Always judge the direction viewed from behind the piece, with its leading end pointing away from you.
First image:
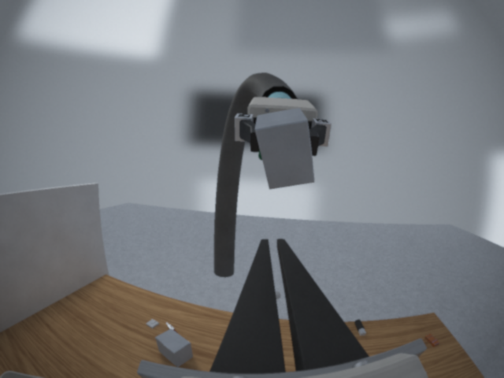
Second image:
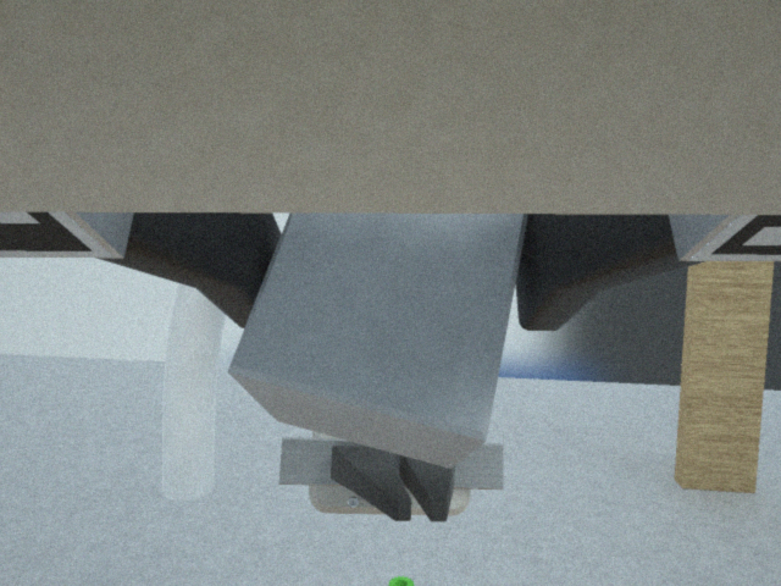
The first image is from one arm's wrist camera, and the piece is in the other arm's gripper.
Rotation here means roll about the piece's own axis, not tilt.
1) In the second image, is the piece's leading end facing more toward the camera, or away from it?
Away
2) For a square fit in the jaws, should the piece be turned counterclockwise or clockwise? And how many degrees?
14° counterclockwise
